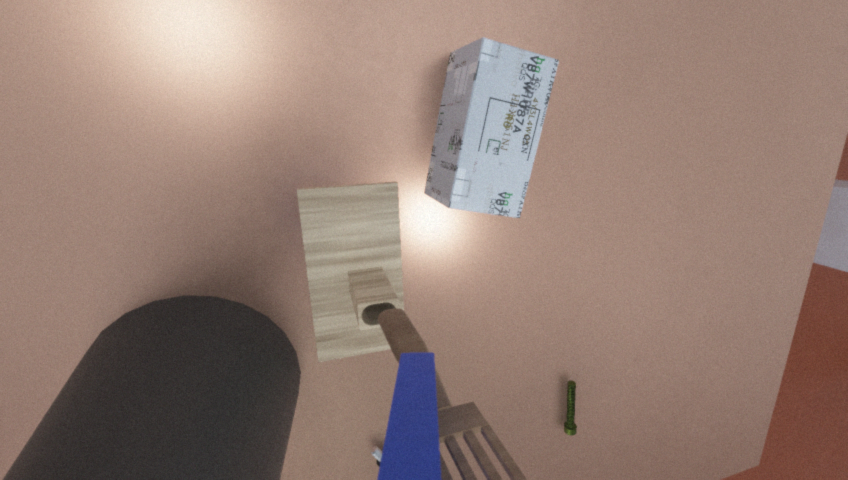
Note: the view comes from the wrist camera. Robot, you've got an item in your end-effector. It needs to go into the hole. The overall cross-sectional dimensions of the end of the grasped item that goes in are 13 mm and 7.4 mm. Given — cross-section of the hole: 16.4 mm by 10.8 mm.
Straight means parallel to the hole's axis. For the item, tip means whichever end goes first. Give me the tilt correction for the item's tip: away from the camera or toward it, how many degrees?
Toward the camera, 2°
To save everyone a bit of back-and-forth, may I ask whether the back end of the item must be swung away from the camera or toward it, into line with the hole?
Away
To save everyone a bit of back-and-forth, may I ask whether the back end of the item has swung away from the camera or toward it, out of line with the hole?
Toward
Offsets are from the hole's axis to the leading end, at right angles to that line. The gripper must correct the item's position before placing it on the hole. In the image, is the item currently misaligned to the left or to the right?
To the right
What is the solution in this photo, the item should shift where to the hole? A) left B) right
A
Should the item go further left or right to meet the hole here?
left
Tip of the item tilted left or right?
Left
